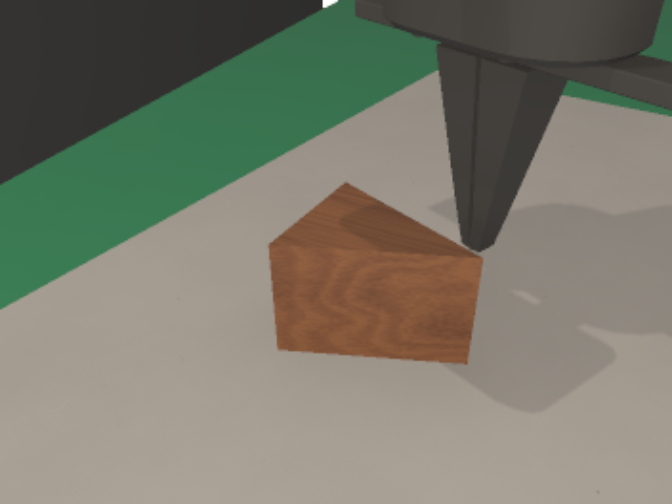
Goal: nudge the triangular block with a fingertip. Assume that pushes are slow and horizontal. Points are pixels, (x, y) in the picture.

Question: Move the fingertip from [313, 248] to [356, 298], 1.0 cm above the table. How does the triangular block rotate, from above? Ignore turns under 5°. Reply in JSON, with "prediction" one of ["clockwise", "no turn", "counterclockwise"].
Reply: {"prediction": "clockwise"}
